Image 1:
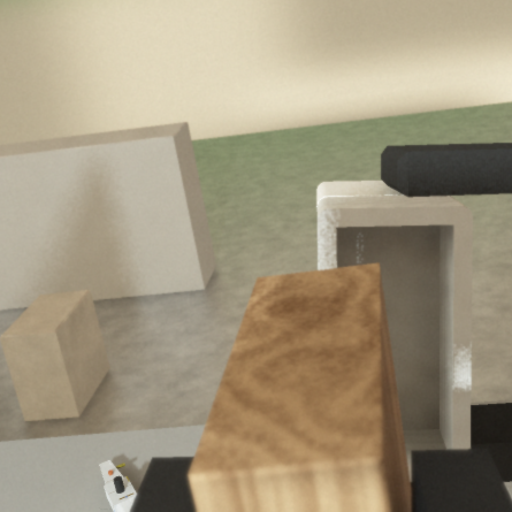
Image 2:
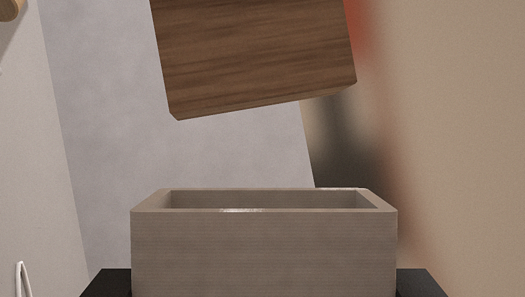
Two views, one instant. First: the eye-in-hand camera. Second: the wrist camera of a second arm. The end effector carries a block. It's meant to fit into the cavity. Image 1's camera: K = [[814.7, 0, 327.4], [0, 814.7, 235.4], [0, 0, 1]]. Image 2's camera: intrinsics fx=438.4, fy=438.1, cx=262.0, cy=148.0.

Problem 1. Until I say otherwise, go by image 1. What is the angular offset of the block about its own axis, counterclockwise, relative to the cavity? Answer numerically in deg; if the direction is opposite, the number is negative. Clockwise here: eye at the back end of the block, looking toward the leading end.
7

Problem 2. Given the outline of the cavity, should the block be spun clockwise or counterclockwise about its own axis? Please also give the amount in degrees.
Clockwise, 7°

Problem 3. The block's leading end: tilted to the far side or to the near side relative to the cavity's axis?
Near side

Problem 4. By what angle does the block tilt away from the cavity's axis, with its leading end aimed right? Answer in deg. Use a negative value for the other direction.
6

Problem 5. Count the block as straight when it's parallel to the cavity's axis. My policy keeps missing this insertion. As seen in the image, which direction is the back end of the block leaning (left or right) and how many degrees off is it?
Left, 6 degrees

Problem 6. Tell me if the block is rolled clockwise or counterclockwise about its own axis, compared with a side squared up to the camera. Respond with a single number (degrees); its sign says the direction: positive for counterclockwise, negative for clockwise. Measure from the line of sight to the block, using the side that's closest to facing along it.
12
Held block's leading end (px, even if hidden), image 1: x=339, y=394
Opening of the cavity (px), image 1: x=395, y=348
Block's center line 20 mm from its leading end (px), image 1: x=332, y=478
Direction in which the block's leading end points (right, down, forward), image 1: [0.05, -0.34, 0.94]
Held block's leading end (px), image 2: x=261, y=103
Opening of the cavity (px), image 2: x=263, y=198
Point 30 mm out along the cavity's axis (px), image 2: x=263, y=52
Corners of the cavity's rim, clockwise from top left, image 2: x=148, y=208, x=171, y=190, x=355, y=190, x=378, y=208
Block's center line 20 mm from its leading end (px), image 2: x=245, y=17
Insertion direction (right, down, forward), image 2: [0.00, 1.00, 0.08]
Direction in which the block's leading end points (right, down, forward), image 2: [0.18, 0.98, 0.00]
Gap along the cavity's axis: 20 mm
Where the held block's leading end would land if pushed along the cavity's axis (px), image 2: x=261, y=189
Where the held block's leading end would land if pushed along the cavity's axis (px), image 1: x=335, y=352
